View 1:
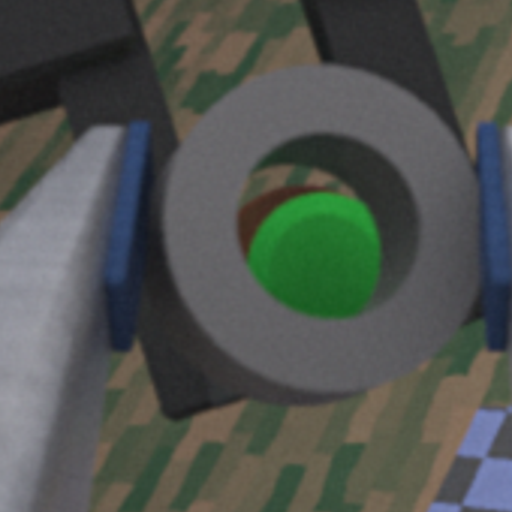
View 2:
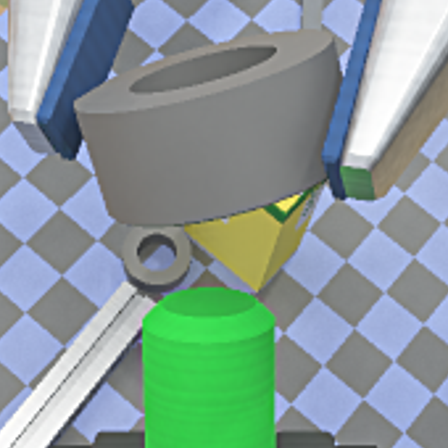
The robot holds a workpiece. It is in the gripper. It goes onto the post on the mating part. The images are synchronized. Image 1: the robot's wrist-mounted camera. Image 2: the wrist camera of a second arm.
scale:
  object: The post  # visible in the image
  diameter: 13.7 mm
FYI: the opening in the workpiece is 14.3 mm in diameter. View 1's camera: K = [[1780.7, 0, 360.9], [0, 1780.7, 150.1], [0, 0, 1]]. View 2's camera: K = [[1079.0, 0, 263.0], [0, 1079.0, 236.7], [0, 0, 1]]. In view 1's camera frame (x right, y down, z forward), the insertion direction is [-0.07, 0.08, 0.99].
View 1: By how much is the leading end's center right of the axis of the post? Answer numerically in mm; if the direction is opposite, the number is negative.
-3.1
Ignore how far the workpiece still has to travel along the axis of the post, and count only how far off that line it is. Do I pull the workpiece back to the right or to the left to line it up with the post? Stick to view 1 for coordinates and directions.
right
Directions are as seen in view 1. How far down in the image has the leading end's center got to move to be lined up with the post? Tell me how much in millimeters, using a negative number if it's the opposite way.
1.2
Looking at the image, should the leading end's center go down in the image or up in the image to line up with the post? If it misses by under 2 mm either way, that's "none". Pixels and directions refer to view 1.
none
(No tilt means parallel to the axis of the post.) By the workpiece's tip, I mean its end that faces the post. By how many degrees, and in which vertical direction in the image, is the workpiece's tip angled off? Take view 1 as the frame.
9° down
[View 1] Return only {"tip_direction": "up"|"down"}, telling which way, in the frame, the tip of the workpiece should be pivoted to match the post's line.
{"tip_direction": "up"}
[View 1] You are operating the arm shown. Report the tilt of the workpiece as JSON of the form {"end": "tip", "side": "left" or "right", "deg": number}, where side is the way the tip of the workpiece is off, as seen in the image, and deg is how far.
{"end": "tip", "side": "left", "deg": 12}
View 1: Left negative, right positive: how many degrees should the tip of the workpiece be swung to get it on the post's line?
12°
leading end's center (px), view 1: (295, 251)
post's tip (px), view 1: (324, 268)
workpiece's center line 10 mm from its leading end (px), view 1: (326, 227)
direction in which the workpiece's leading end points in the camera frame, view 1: [-0.27, 0.24, 0.93]
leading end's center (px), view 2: (232, 176)
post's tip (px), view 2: (208, 301)
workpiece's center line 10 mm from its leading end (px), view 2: (205, 77)
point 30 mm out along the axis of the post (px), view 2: (204, 0)
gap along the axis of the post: 13.5 mm
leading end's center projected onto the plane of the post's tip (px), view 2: (233, 308)
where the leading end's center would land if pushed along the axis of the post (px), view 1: (289, 255)
